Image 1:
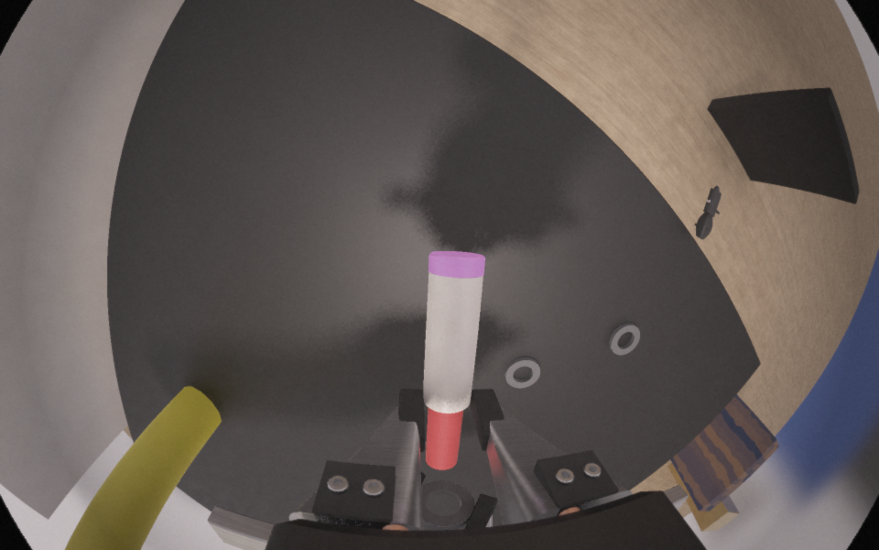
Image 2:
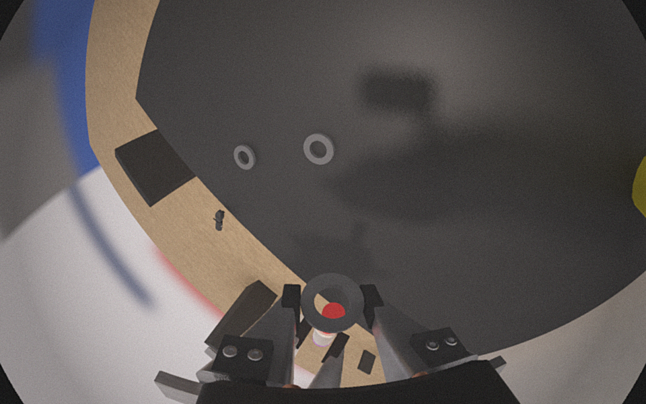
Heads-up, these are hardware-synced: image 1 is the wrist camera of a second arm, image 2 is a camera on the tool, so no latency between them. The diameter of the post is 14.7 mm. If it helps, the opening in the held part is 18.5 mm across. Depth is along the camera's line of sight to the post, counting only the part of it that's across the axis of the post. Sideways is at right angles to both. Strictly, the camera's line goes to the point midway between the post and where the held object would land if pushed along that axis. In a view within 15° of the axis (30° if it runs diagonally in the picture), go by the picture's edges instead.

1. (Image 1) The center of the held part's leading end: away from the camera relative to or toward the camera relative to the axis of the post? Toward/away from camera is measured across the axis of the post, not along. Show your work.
Image 1: leading end at [443, 502], post at [441, 459]
Image 2: leading end at [331, 303], post at [333, 313]
Let g be the gap along the axis, d the offset away from image 1's camera, and s the offset to the right in image 1
s ≈ 3.0 mm
In image 1 it looks 23.7 mm out along the axis: 0.71 g - 0.7 d + 0.01 s = 23.7
In image 2 it looks 4.1 mm out along the axis: 0.3 g + 0.95 d - 0.05 s = 4.1
Solving: g = 28.8 mm, d = -4.6 mm
So: toward
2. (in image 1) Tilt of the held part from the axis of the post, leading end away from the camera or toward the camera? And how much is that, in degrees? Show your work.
Leading end at [443, 502]
10 mm back along its center line: [442, 512]
If it were straight, that would be at [442, 512]
The difference has a component of 0.0 px toward the camera
At about 1.41 px/mm, that's 0.0 / 1.41 = 0.0 mm
Its tail end leans asin(0.0 / 10) = 0° that way
So: 0°
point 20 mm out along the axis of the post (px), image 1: [438, 485]
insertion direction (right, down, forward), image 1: [0.06, -0.98, -0.18]
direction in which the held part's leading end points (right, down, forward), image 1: [0.06, -0.98, -0.18]
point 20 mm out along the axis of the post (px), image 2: [337, 303]
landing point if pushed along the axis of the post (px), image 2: [326, 317]
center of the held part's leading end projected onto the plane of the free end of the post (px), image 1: [447, 466]
